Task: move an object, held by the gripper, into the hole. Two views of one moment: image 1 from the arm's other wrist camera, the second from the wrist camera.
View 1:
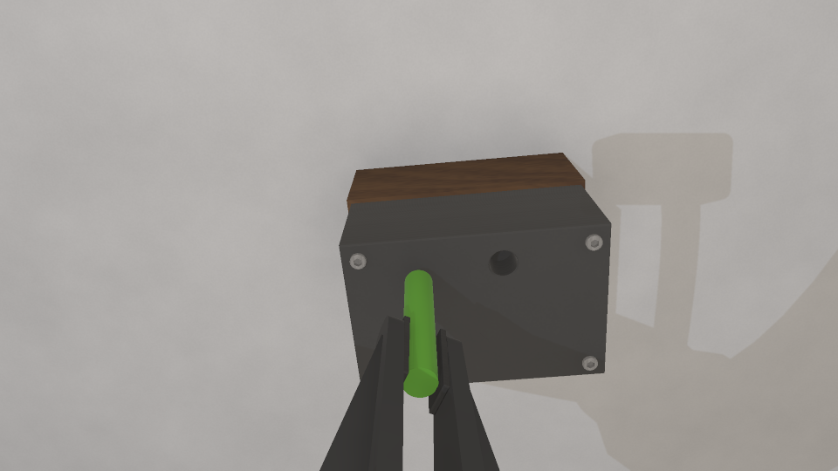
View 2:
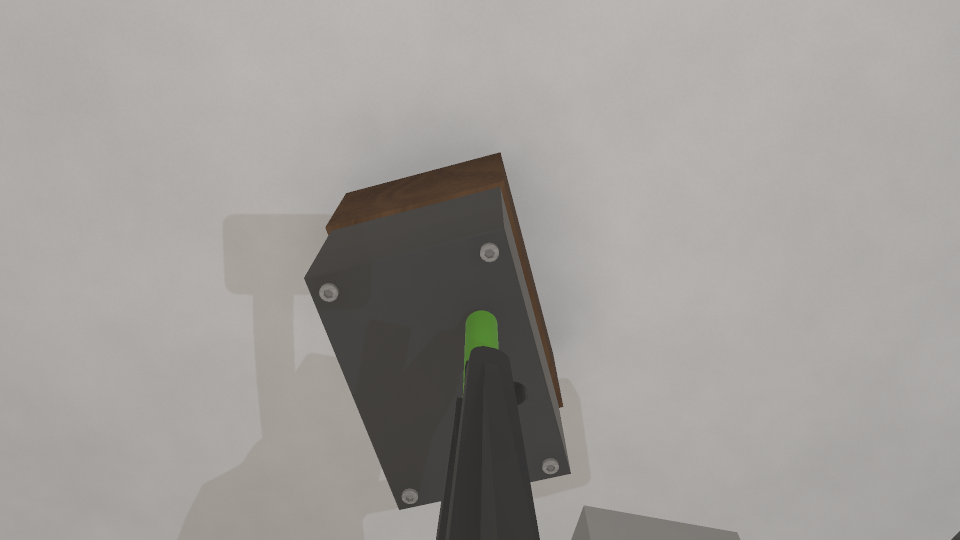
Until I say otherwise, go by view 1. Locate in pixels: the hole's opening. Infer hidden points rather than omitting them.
(503, 263)
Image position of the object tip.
(418, 282)
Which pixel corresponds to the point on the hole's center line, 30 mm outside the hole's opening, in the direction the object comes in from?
(518, 312)
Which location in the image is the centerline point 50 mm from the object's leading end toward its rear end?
(420, 382)
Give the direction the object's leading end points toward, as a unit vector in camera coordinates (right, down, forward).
[-0.01, -0.40, 0.92]
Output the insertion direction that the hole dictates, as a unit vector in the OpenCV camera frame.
[0.00, -0.40, 0.92]
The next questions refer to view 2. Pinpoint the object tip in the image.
(481, 324)
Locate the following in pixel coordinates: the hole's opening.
(511, 394)
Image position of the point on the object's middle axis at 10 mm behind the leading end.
(481, 342)
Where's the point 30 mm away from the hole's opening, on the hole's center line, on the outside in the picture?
(516, 461)
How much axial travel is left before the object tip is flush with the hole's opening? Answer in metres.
0.0044 m
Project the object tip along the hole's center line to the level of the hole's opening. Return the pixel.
(481, 317)
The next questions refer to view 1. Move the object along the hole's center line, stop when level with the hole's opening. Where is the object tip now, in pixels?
(418, 275)
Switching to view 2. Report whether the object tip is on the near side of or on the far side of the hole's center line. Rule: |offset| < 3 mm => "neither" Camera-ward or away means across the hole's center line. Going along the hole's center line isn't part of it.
near side
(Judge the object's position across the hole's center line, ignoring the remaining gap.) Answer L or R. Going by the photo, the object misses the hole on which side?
L
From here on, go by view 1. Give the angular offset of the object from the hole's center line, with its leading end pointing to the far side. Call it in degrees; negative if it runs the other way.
0
